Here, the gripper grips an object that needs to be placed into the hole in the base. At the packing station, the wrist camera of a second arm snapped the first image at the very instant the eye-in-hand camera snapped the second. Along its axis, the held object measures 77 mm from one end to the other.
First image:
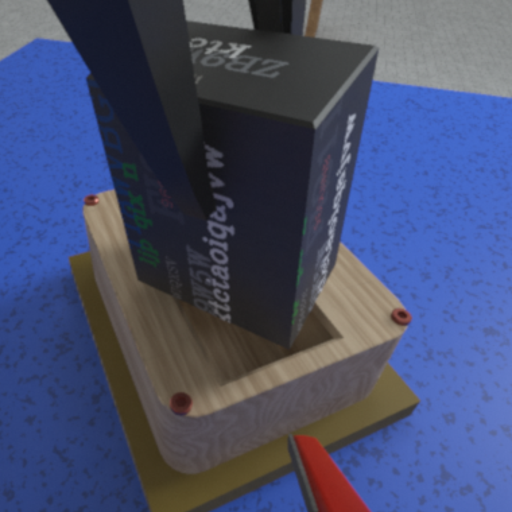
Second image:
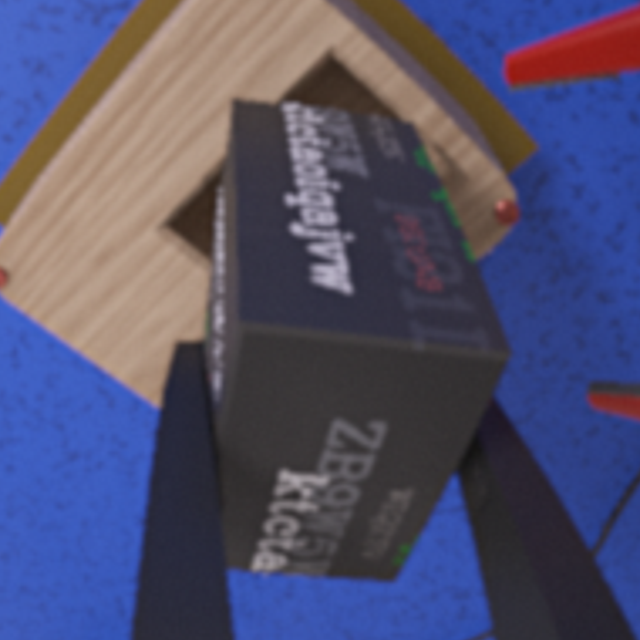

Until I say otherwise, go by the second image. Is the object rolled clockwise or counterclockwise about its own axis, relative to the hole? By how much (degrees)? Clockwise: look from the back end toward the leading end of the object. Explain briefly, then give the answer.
Across its leading end, its midline runs from (221, 211) to (380, 230)
Matched to the hole, that would run from (241, 173) to (357, 266)
So it's rolled about 34° counterclockwise
Final answer: Counterclockwise, 34°
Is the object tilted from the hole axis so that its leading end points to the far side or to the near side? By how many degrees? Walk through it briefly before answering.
Leading end at (302, 220)
50 mm back along its center line: (322, 364)
If it were straight, that would be at (304, 347)
The difference has a component of 18.0 px to the far side
At about 4.41 px/mm, that's 18.0 / 4.41 = 4.1 mm
Its back end leans asin(4.1 / 50) = 5° that way, so its leading end points to the near side
Final answer: Near side, 5°
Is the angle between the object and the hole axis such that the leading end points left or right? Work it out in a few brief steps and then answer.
Leading end at (302, 220)
50 mm back along its center line: (322, 364)
If it were straight, that would be at (304, 347)
The difference has a component of 18.0 px right
At about 5.44 px/mm, that's 18.0 / 5.44 = 3.3 mm
Its back end leans asin(3.3 / 50) = 4° that way, so its leading end points left
Final answer: Left
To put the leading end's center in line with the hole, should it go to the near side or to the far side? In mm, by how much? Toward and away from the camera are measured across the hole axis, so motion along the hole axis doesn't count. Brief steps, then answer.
The second image: leading end at (302, 220), hole at (309, 202)
The first image: leading end at (235, 274), hole at (237, 290)
Let g be the gap along the axis, d the offset away from the second image's camera, and s the offset to the right in the second image
s ≈ -1.9 mm
In the second image it looks 4.2 mm out along the axis: 0.43 g + 0.9 d + 0.01 s = 4.2
In the first image it looks 5.6 mm out along the axis: 0.67 g + 0.15 d - 0.73 s = 5.6
Solving: g = 5.9 mm, d = 1.9 mm
Final answer: Near side, 1.9 mm
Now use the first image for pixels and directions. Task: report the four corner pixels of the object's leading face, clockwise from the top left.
(197, 218), (332, 266), (287, 348), (141, 281)
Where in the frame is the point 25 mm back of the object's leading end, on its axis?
(234, 222)
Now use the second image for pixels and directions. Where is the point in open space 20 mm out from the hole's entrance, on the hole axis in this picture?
(311, 242)
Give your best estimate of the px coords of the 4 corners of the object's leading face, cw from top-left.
(235, 100), (407, 123), (354, 323), (208, 307)
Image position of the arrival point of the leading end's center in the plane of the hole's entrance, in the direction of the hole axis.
(302, 209)
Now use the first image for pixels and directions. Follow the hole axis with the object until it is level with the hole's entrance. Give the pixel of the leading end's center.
(234, 285)
